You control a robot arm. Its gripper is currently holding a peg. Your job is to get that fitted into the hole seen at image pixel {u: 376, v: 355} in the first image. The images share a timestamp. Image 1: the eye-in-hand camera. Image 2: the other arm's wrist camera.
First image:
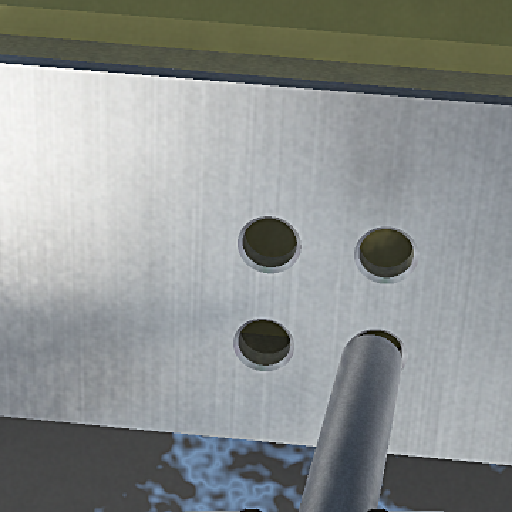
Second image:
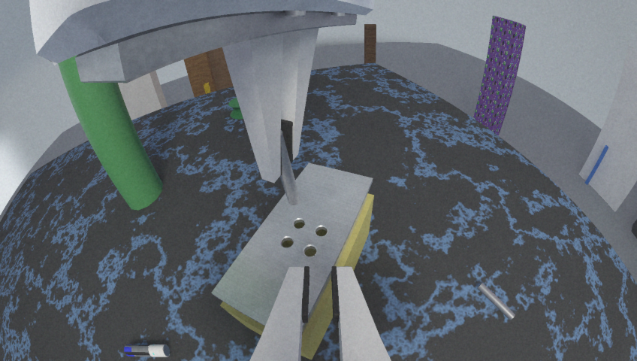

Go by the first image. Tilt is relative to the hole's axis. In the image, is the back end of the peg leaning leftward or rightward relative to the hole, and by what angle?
Leftward, 6°
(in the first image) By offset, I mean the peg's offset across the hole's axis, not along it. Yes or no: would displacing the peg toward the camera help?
No
